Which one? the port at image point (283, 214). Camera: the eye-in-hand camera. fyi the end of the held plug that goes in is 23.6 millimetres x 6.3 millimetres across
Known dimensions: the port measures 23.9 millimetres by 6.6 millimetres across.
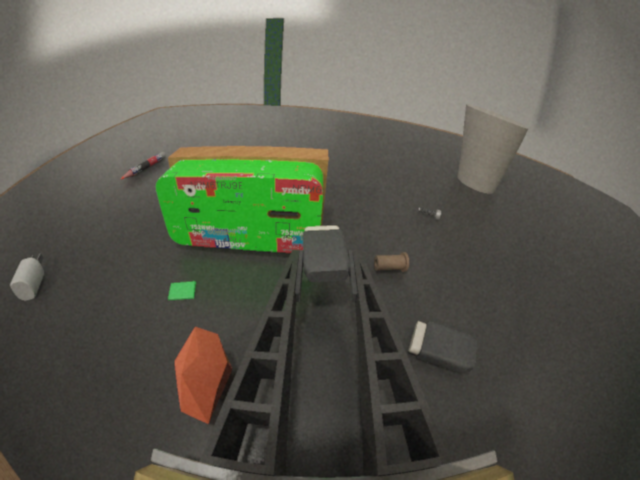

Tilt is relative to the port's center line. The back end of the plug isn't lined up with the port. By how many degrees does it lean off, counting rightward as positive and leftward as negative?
+5.0°

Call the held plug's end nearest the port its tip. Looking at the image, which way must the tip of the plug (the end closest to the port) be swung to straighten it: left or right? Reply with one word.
right

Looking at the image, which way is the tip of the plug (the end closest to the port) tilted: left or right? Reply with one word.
left

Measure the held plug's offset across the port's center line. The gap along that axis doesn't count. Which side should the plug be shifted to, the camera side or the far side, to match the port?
The camera side, 4.6 mm.

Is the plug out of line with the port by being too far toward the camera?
No

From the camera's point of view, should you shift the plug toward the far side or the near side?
The near side

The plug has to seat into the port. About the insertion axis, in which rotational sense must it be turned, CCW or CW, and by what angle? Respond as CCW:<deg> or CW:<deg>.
CW:4.2

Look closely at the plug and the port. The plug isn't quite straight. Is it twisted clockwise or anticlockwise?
anticlockwise

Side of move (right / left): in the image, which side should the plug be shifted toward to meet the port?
Left

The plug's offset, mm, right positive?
27.2 mm
